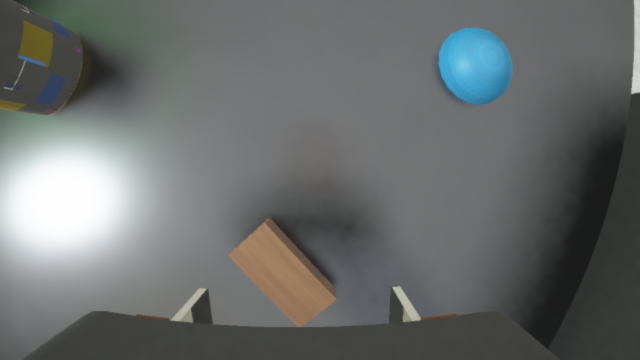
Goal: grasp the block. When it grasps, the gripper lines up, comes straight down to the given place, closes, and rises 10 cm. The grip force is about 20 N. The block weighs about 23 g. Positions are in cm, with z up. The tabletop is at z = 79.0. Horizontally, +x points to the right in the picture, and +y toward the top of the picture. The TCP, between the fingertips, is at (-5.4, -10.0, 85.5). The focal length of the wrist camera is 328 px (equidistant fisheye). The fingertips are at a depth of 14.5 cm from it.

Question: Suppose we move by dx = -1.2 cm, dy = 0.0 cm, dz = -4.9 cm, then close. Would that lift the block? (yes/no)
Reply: yes

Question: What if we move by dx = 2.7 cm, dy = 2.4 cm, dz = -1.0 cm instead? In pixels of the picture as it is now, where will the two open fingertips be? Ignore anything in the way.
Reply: (265, 255) and (438, 249)

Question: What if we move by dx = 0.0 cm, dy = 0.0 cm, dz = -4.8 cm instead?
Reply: (233, 274) and (373, 272)

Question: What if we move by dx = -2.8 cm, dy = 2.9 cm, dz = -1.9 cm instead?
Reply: (168, 237) and (328, 238)
